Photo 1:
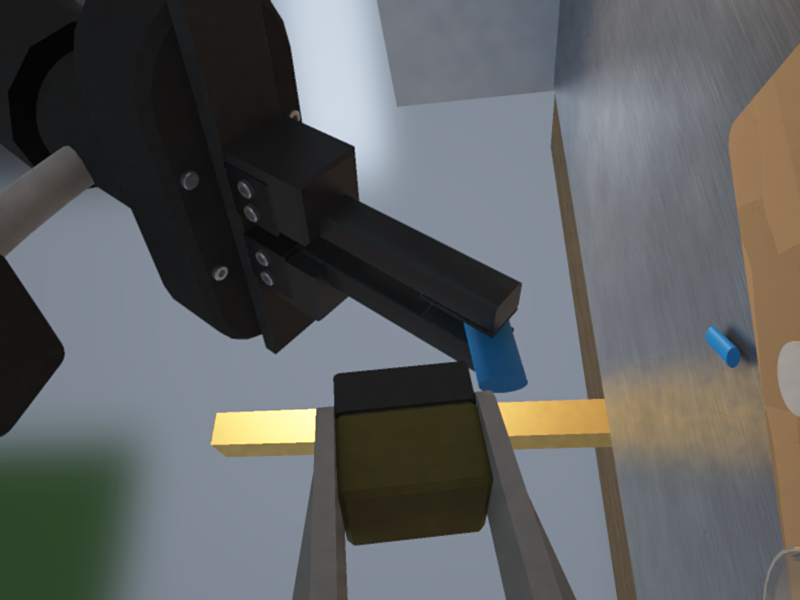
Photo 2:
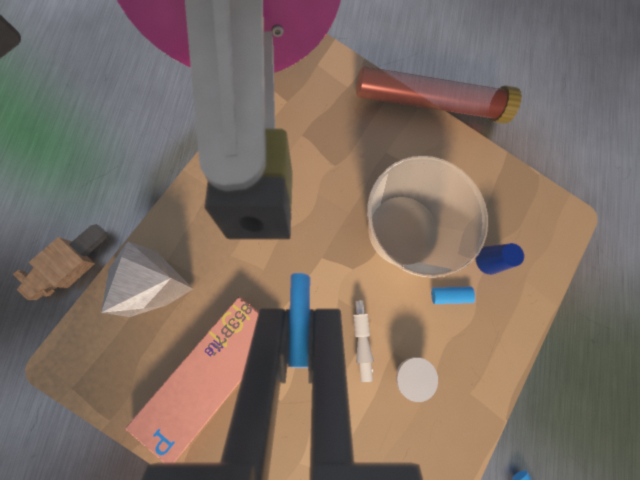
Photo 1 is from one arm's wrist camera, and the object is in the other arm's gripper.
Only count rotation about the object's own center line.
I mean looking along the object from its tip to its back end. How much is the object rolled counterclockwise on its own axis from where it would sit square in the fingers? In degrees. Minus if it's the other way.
-6
